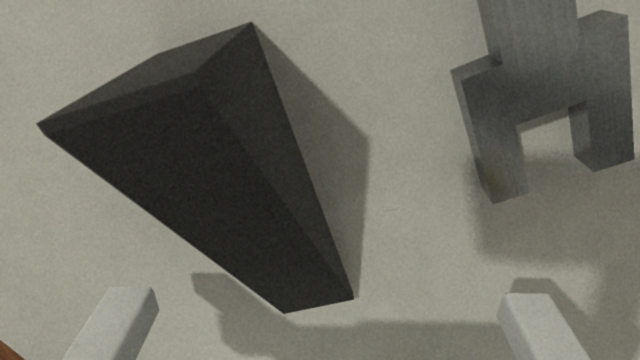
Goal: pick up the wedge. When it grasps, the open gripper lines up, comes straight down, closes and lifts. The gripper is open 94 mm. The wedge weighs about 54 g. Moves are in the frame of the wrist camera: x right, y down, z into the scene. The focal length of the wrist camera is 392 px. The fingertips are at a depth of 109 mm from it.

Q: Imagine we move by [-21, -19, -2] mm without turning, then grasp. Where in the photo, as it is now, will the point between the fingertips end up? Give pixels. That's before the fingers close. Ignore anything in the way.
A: [250, 230]

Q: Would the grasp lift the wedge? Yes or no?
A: Yes

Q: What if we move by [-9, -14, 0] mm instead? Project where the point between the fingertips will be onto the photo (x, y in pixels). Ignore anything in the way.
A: [292, 249]

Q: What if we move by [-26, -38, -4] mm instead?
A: [230, 160]
